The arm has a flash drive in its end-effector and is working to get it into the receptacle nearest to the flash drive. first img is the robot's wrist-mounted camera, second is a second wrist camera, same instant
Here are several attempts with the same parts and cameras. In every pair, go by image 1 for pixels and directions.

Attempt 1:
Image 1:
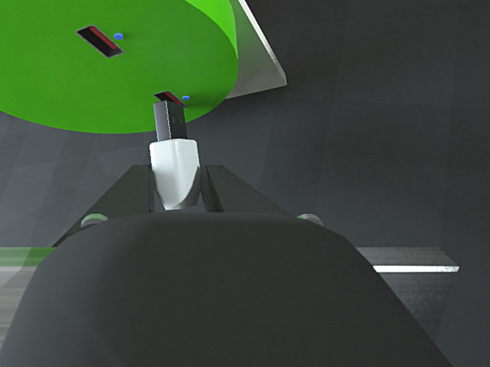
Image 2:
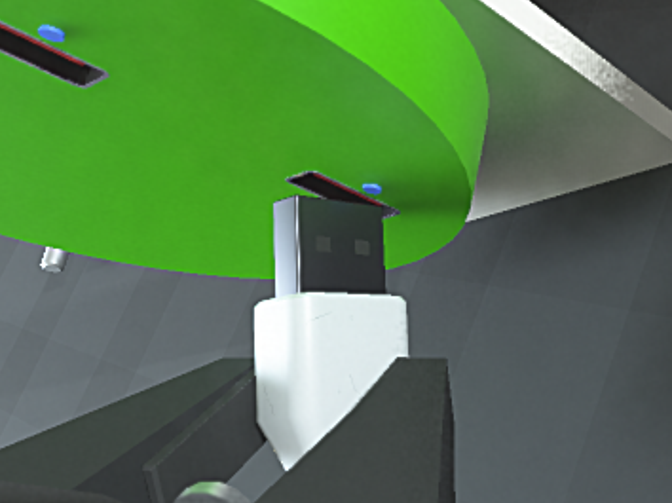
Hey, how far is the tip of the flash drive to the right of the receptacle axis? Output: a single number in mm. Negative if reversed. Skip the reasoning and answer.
-0.7
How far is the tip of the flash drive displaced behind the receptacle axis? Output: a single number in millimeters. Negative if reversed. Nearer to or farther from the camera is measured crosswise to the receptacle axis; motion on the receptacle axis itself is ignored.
-1.8
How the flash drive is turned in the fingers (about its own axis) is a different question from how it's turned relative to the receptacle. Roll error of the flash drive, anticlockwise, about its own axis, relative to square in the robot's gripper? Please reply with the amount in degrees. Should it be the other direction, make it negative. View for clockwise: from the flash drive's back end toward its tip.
30.4
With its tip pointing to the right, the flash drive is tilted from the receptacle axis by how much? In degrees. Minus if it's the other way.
-7.7
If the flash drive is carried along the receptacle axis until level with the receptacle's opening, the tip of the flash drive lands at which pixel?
(168, 98)
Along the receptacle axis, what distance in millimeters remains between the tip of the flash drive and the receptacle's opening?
1.9 mm

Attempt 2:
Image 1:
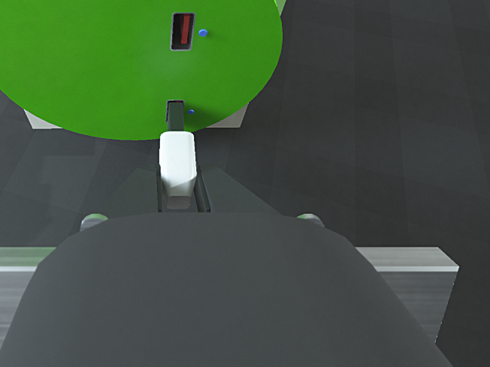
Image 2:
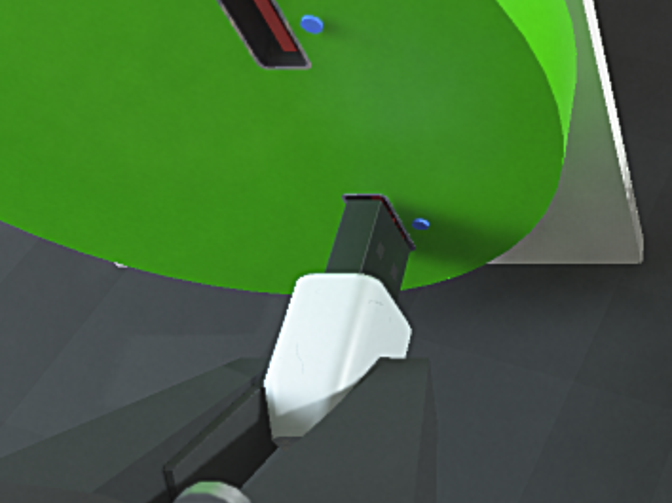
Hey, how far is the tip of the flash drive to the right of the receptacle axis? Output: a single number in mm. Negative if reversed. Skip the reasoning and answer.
0.0
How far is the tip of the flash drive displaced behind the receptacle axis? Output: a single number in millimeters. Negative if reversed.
0.1
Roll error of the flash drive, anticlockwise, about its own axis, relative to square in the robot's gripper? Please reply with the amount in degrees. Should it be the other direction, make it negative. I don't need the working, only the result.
0.0
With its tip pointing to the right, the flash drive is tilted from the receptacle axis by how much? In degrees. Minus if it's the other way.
0.4
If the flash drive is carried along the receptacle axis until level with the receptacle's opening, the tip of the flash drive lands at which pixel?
(174, 111)
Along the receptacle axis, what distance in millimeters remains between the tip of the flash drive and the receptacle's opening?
0.2 mm

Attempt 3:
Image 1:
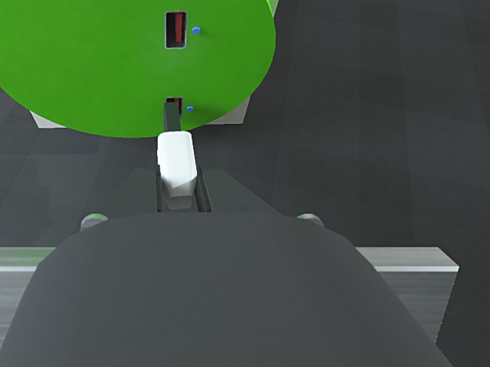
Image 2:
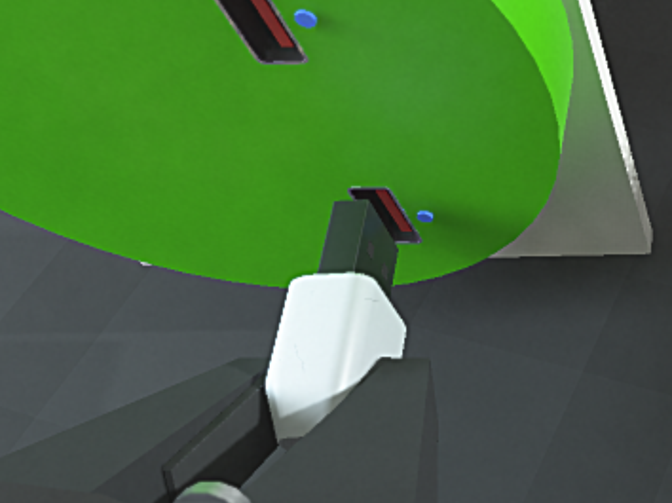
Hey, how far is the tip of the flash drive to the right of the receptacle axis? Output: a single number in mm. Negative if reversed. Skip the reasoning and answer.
-1.5
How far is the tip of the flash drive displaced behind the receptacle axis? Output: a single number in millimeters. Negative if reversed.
-1.2
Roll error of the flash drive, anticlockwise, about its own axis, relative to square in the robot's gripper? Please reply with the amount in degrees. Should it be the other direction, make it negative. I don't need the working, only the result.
0.0
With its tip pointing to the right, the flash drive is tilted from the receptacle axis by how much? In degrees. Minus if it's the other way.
-4.0
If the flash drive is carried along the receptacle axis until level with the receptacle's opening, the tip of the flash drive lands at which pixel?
(169, 107)
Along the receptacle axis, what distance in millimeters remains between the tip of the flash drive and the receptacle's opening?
2.2 mm

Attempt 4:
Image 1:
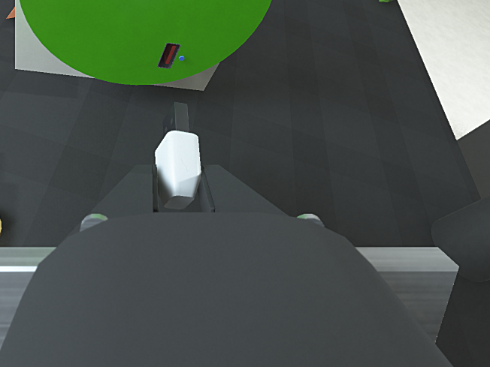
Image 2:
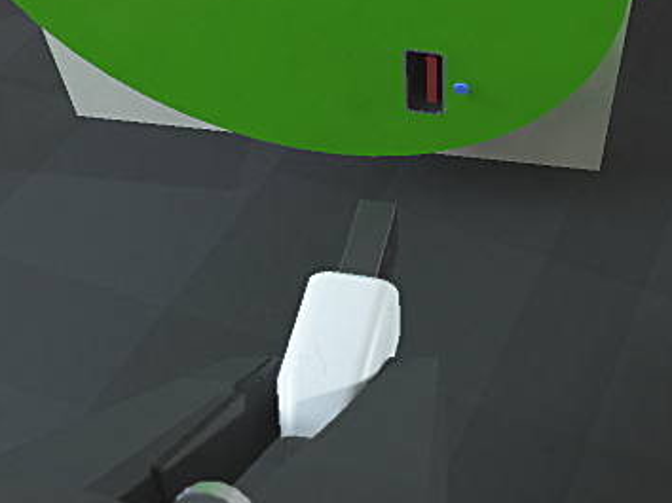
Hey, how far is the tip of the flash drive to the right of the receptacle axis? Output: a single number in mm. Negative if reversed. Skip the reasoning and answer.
-1.2
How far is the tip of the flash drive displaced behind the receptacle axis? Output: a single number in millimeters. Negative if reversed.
-2.3
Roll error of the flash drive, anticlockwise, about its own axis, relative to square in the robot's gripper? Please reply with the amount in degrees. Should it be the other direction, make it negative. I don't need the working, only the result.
-17.3
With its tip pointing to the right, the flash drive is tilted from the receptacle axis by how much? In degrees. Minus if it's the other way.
5.6
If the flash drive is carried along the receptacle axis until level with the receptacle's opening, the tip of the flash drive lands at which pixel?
(164, 52)
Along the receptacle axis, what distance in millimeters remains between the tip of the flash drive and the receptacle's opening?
28.7 mm
